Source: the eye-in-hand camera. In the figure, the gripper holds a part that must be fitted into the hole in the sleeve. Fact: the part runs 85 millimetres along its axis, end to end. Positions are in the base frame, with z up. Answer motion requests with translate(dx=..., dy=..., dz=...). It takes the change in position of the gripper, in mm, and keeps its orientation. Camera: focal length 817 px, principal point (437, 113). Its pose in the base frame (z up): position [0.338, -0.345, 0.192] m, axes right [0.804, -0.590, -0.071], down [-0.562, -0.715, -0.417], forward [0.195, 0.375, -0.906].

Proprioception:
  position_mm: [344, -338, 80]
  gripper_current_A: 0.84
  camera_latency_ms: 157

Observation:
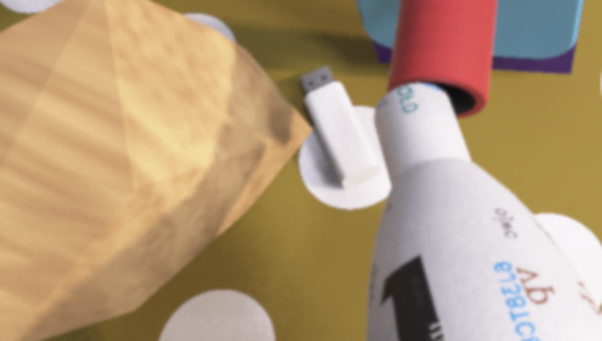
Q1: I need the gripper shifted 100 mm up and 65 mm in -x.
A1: translate(dx=-65, dy=0, dz=100)
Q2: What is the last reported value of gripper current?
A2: 0.84 A
